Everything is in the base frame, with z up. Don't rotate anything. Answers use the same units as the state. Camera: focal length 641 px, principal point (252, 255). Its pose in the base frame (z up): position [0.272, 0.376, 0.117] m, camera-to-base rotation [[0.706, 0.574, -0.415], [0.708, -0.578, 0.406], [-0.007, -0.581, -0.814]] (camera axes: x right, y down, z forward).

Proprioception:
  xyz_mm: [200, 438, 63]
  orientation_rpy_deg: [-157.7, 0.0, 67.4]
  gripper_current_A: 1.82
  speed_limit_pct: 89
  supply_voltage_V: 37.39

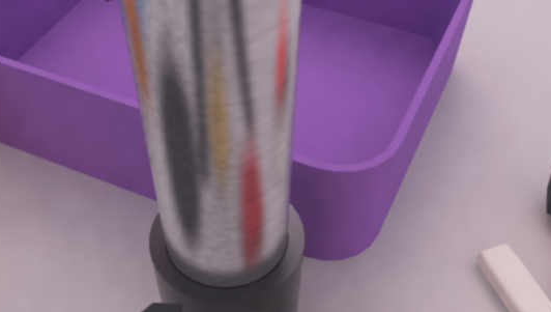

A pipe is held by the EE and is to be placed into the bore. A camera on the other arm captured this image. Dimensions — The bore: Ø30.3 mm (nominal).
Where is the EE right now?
[200, 438, 63]
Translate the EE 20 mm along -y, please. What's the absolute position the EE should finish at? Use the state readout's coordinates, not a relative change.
[200, 418, 63]
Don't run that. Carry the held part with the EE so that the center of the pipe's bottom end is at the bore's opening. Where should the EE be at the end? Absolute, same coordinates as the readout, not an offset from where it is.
[200, 438, 63]
